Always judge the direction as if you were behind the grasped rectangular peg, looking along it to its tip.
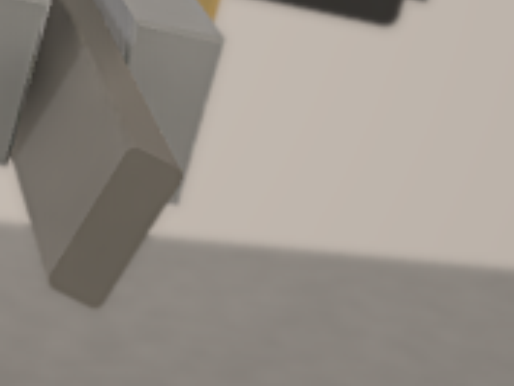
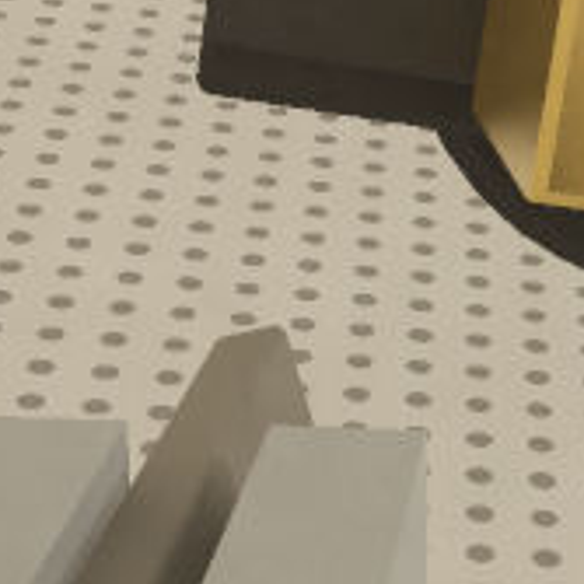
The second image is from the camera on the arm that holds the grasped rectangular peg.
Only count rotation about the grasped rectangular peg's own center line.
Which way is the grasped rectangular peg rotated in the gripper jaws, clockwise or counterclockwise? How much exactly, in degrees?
15° counterclockwise
